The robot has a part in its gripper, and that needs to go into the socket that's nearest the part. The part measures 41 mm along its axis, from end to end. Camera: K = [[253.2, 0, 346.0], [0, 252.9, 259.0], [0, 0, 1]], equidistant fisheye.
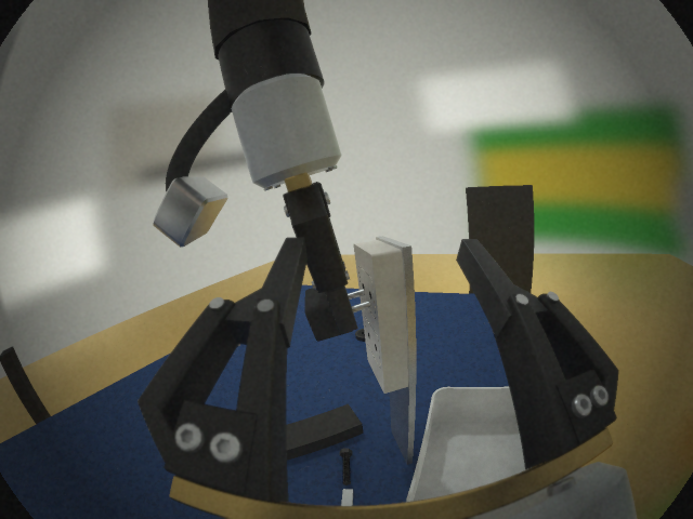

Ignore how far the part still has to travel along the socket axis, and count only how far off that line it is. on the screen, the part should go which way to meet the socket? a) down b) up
b
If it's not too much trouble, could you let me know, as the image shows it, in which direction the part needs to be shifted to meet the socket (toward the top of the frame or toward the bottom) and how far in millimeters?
Toward the top of the frame, 4.7 mm
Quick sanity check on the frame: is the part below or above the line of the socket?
Below
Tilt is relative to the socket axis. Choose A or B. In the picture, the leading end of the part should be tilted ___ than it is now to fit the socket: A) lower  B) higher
A
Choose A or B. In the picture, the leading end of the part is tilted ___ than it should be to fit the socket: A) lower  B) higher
B
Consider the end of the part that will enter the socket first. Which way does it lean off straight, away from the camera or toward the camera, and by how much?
Toward the camera, 8°
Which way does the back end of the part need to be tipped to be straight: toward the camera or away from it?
The back end needs to be tipped toward the camera.
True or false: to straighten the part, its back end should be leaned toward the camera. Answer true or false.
true
